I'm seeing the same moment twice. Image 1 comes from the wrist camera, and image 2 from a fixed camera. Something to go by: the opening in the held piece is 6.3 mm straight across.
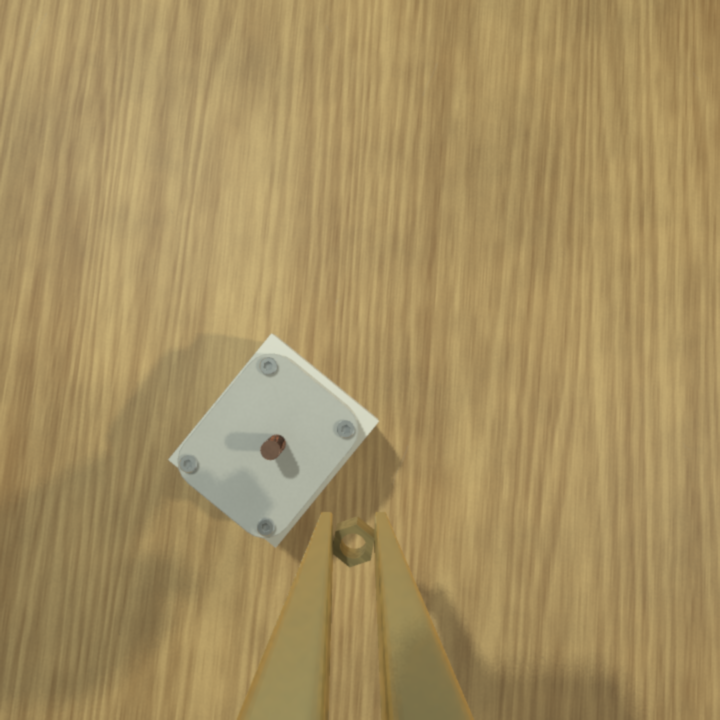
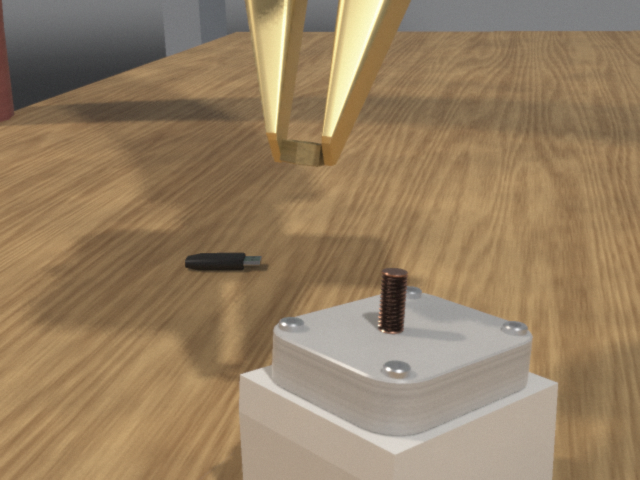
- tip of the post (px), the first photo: (270,450)
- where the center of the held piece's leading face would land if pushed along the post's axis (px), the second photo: (298,241)
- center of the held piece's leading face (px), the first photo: (354,536)
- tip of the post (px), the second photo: (394,271)
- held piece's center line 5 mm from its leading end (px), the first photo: (353,545)
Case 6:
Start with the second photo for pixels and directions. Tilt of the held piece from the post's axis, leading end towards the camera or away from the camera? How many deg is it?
towards, 6°
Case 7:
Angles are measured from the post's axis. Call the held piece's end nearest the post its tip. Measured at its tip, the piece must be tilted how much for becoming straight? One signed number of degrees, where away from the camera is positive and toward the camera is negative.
+6°
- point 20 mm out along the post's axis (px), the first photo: (256,463)
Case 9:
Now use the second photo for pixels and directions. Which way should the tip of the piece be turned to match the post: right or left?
Right
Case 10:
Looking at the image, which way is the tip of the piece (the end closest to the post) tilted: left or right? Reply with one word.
left
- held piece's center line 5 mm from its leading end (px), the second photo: (304,142)
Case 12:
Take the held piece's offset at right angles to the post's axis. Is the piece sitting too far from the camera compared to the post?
Yes
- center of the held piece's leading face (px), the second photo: (302,163)
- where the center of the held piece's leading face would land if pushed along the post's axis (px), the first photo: (354,514)
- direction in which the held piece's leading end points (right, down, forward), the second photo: [-0.13, 0.98, 0.16]
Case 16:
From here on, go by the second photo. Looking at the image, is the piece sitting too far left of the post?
Yes
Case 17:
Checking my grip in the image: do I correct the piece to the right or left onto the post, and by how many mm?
Right, 22.6 mm
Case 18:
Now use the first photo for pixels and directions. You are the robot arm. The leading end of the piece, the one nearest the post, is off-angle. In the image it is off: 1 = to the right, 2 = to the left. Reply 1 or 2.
1
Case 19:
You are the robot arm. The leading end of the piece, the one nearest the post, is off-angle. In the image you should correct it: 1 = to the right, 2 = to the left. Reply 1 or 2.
2
